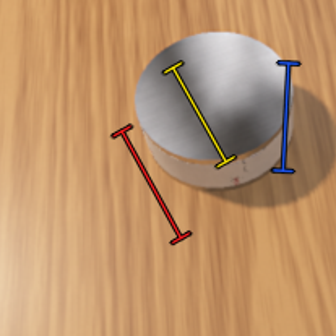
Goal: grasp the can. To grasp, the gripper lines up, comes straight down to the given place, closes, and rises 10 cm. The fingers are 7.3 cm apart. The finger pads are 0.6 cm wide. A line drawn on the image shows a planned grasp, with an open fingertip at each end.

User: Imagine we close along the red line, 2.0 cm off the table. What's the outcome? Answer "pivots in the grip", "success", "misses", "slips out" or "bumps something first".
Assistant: misses
